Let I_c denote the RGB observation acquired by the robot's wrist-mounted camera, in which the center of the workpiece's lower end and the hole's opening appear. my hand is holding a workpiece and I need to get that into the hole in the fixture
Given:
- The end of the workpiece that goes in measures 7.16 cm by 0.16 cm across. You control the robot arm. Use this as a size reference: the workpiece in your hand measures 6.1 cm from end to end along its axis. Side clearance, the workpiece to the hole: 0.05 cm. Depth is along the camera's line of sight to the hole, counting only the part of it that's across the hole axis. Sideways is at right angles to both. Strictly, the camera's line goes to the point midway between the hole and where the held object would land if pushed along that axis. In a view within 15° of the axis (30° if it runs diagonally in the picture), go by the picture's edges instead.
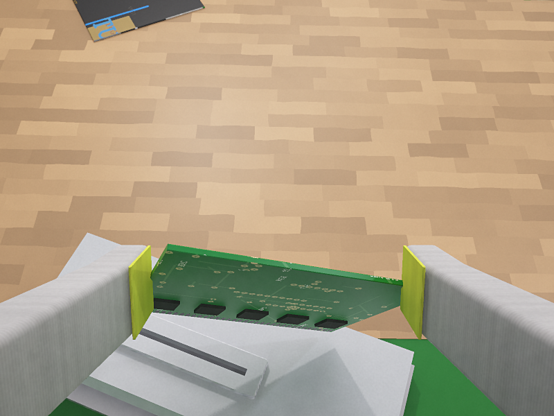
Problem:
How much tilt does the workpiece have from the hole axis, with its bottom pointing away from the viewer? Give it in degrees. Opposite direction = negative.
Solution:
15
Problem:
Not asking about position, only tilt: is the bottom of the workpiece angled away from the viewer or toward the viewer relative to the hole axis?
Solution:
away
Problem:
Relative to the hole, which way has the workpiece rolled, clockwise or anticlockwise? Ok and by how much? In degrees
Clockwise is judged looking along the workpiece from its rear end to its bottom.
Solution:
anticlockwise, 21 degrees
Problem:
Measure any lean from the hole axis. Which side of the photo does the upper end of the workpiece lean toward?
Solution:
The right.
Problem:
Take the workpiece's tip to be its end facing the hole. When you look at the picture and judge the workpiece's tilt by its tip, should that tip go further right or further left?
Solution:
The tip should go further right.
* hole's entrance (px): [154, 336]
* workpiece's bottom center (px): [237, 319]
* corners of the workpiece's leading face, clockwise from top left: [136, 305], [327, 327], [327, 331], [135, 310]
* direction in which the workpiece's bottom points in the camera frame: [-0.37, 0.38, 0.85]
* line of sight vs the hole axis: 22 degrees
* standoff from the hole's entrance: 14.6 mm
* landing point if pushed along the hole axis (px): [239, 333]
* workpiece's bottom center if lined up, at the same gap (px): [146, 322]
